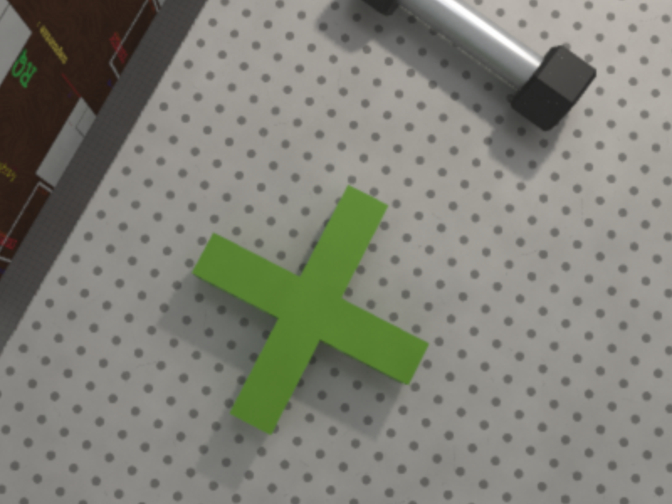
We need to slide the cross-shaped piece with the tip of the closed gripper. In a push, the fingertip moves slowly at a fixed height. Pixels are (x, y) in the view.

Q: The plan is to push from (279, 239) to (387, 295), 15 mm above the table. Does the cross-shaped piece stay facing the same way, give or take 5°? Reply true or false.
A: false

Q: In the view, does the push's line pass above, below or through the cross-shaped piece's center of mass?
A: Above it

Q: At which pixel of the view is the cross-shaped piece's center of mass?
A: (308, 309)

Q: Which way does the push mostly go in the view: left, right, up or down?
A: right
